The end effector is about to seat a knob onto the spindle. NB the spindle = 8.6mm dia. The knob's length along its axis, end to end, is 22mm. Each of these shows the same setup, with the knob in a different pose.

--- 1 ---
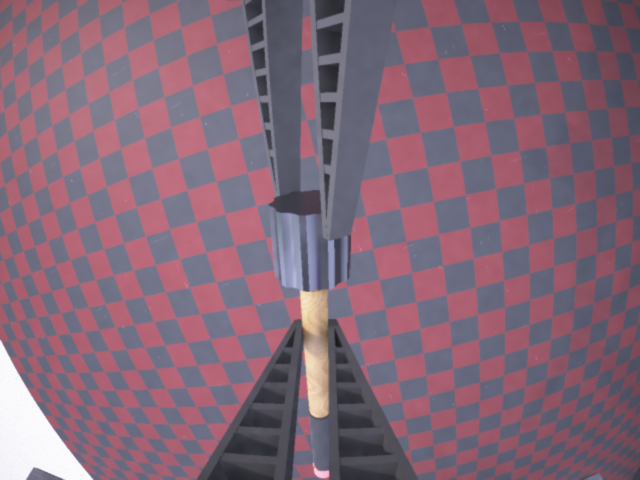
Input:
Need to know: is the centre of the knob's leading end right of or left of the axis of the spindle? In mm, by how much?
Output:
0 mm
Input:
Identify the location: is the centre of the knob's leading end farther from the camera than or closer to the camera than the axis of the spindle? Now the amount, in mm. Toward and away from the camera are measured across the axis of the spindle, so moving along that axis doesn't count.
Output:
0 mm
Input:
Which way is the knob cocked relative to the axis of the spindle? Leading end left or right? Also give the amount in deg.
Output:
0.0 deg
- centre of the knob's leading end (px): [312, 271]

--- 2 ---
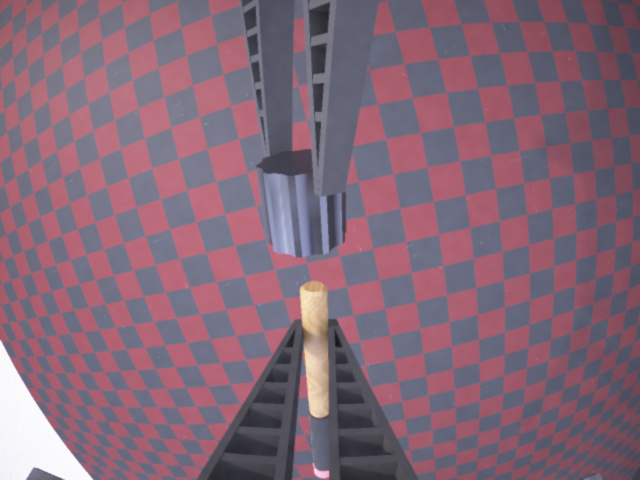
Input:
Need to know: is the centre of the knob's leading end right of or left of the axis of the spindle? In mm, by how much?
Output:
left, 1 mm
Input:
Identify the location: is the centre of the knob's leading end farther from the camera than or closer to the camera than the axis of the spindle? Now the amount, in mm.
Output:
closer, 1 mm
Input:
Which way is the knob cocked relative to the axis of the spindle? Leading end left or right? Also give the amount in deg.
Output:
right, 1.9 deg
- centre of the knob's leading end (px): [306, 235]

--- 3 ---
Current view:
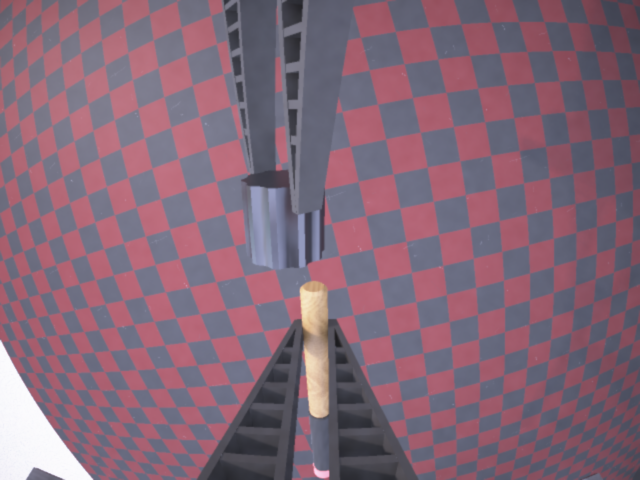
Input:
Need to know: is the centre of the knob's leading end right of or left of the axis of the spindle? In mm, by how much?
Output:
left, 8 mm
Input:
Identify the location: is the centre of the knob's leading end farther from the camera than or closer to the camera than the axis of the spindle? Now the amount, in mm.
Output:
farther, 1 mm
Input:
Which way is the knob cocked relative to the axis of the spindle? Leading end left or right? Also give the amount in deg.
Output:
left, 1.5 deg
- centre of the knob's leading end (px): [285, 251]

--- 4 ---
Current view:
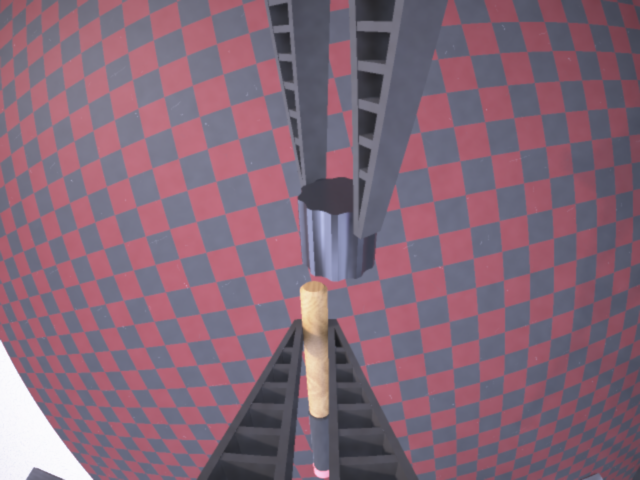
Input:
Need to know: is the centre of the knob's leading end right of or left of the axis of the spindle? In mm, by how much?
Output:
right, 8 mm
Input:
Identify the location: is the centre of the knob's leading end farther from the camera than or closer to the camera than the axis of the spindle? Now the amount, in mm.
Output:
farther, 5 mm
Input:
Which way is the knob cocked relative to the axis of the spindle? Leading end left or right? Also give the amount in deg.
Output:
right, 0.1 deg
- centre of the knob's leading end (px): [338, 257]

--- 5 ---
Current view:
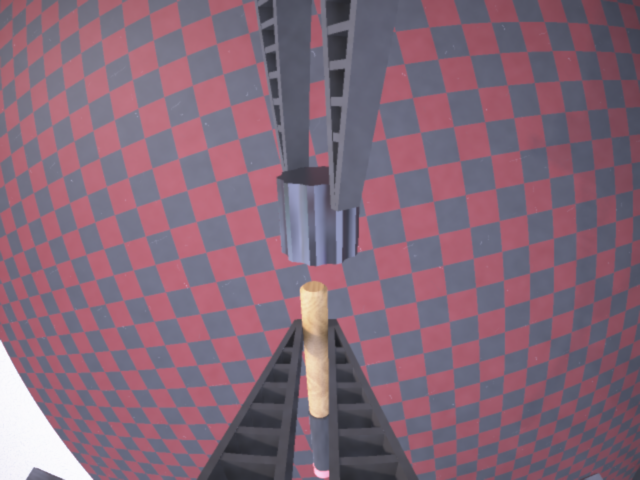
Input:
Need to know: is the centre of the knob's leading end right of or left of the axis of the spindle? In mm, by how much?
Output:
right, 2 mm
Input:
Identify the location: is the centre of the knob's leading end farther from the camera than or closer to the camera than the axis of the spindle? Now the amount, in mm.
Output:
farther, 1 mm
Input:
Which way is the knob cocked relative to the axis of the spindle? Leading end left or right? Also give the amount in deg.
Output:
0.0 deg
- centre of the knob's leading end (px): [320, 247]
